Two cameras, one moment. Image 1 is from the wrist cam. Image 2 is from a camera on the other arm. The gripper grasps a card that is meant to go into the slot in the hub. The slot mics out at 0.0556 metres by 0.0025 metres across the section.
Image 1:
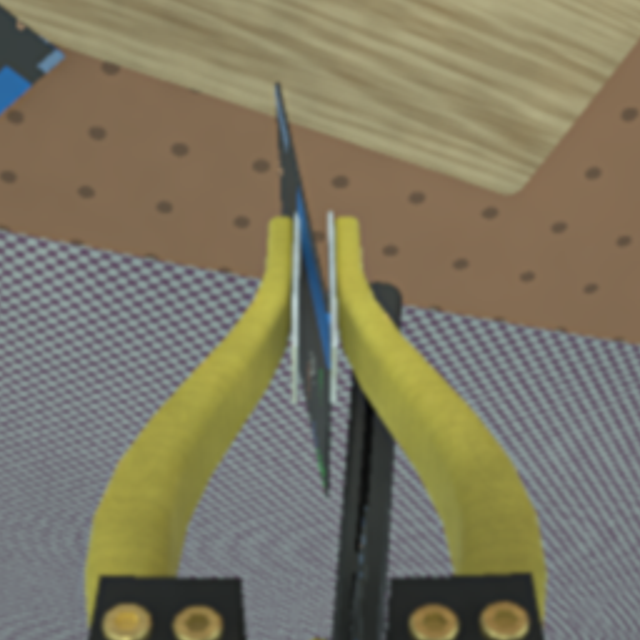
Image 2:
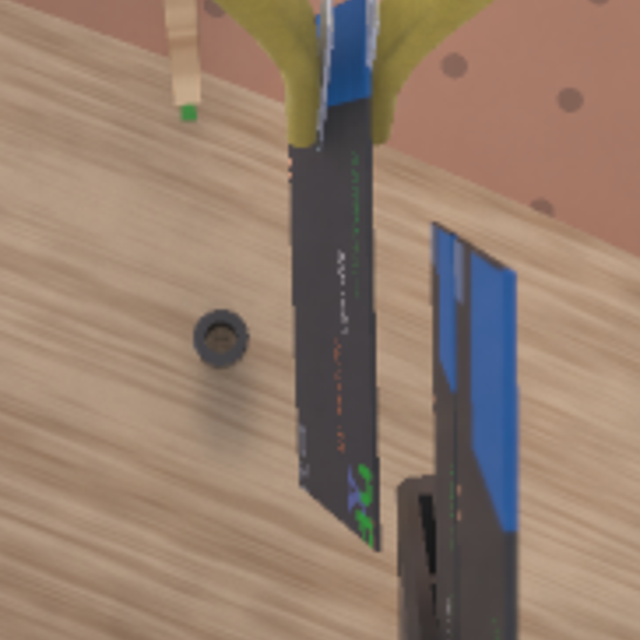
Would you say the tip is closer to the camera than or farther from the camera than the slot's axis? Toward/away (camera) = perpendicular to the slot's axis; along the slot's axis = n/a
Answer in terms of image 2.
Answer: Farther

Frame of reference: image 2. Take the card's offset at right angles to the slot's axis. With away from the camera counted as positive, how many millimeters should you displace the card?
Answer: -11.1 mm

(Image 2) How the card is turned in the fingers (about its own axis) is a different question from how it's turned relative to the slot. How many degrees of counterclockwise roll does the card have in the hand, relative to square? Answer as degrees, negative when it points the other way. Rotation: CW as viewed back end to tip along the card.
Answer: 10

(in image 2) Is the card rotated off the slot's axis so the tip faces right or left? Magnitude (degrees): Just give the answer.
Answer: 0°

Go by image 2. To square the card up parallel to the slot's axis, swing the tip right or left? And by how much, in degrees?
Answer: 0°

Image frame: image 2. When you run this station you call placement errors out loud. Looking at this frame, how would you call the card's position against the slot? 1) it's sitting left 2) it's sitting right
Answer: 1

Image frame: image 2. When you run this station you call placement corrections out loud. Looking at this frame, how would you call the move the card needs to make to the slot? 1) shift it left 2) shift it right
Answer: 2

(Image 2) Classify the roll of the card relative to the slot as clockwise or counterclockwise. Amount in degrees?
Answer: Counterclockwise, 15°

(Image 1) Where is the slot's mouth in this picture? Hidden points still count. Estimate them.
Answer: [367, 443]

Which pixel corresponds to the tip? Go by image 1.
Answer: [306, 397]

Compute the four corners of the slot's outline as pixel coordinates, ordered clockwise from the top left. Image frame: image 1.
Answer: [369, 342], [378, 343], [365, 553], [354, 552]

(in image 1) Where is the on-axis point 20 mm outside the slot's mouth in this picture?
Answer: [371, 410]

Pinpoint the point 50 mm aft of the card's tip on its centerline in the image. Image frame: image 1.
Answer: [304, 295]

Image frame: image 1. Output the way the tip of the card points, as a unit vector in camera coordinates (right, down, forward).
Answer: [0.00, 0.57, 0.82]

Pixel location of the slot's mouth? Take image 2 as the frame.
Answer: [430, 529]

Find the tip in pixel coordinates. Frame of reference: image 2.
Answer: [336, 516]

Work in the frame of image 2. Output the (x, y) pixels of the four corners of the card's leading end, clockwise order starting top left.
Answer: [300, 488], [305, 488], [379, 550], [373, 551]

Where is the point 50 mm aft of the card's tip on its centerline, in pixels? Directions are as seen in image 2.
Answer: [327, 225]

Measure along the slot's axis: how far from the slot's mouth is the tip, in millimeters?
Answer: 0.2 mm

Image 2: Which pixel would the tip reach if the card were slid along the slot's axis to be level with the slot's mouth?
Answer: [336, 517]

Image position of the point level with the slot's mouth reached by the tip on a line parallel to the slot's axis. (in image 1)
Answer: [306, 397]

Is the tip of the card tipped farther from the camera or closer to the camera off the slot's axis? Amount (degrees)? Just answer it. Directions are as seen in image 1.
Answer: 0°

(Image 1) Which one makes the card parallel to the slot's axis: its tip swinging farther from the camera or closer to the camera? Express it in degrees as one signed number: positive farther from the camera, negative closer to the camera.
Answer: 0

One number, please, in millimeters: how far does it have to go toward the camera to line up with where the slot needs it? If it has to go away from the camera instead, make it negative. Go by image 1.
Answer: +11.7 mm

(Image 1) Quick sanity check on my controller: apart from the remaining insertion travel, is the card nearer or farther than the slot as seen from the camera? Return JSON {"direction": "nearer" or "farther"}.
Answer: {"direction": "farther"}
